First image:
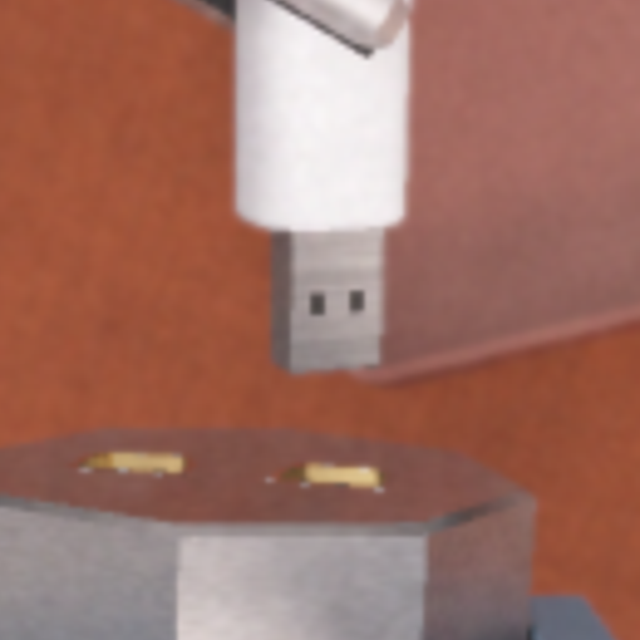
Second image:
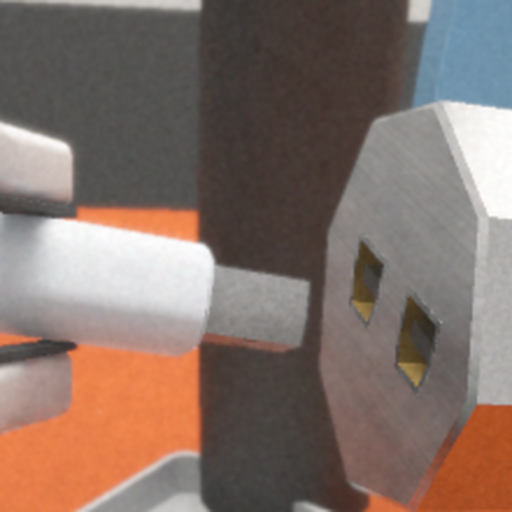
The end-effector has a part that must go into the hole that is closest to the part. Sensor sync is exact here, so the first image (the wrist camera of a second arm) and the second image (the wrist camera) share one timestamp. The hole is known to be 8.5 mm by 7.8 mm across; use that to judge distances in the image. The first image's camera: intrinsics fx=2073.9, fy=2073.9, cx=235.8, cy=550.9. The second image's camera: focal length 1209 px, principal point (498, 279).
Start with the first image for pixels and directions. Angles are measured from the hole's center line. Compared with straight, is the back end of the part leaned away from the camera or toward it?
Toward the camera

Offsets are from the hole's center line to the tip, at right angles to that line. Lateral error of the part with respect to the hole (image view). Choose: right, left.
Left

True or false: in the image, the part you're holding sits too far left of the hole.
True

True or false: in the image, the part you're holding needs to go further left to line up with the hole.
False

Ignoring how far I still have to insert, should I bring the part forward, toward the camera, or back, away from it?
I should bring it forward.

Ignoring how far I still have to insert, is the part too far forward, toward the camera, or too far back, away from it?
It's too far back.
